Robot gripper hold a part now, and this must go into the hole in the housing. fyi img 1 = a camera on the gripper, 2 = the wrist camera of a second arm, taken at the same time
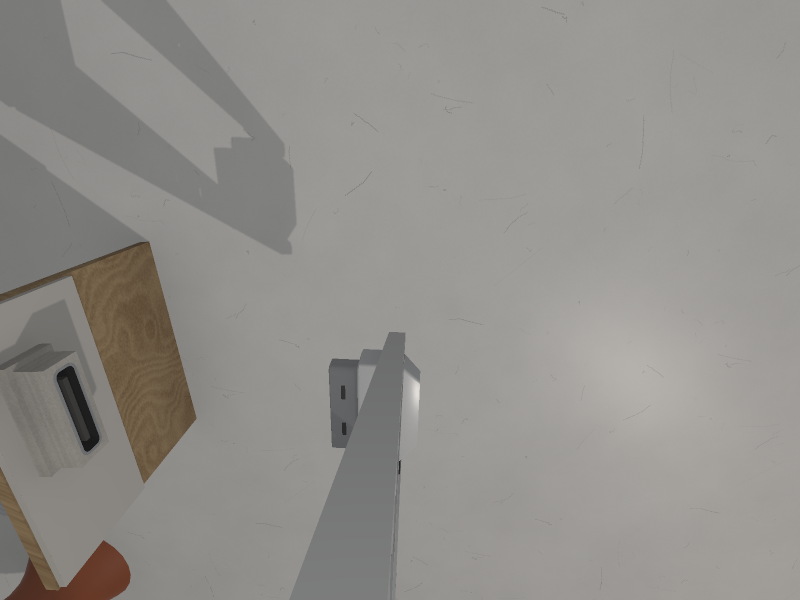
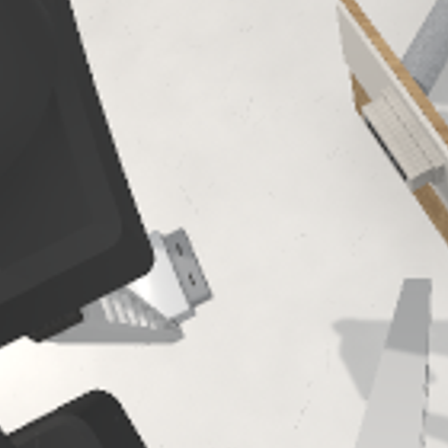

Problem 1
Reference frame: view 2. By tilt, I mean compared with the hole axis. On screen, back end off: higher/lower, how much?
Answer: Higher, 4°
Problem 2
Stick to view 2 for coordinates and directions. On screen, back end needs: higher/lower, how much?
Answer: Lower, 4°
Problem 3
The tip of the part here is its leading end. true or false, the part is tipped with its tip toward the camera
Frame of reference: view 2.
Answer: true
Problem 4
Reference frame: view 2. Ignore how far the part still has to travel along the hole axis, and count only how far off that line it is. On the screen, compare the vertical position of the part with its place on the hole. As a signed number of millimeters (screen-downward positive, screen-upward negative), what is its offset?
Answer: +1.6 mm
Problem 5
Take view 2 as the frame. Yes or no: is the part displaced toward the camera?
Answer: Yes
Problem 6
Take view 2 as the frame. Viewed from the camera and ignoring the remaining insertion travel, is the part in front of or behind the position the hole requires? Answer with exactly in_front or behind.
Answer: in_front
